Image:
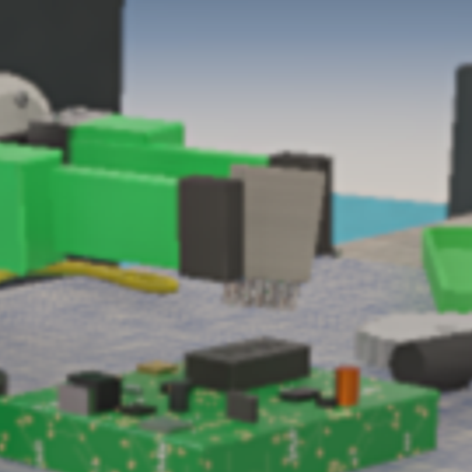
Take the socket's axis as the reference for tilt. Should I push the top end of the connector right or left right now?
Left
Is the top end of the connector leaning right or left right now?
Right
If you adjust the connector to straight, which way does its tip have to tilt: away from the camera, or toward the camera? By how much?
Away from the camera, 6.7 degrees
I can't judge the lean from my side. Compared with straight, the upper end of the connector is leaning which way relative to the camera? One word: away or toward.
away
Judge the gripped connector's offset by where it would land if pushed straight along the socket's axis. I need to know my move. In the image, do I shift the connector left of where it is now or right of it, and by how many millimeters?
Left of it, 2 mm
